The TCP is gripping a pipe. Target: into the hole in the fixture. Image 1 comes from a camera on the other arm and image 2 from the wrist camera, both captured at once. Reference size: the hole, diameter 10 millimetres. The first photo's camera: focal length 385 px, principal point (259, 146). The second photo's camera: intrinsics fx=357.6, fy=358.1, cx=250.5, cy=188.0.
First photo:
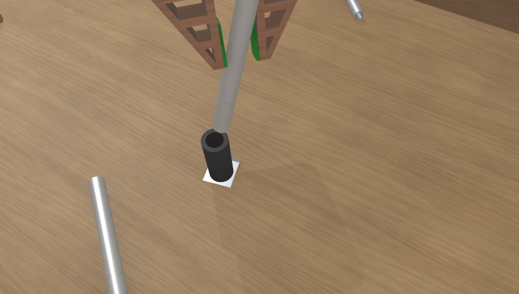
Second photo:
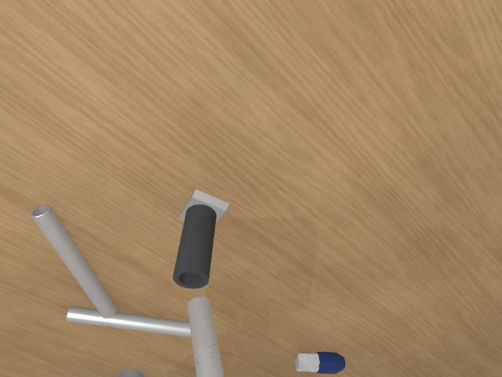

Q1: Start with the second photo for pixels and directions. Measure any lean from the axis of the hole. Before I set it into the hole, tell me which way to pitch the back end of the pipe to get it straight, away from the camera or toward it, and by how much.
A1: Away from the camera by 10°
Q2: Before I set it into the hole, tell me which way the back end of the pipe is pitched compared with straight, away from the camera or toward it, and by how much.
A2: Toward the camera by 10°
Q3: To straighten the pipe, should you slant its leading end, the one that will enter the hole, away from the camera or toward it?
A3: toward
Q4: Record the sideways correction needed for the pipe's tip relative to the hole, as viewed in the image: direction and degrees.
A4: Right, 14°
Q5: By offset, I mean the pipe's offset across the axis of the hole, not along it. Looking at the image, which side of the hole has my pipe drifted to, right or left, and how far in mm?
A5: Right, 4.5 mm
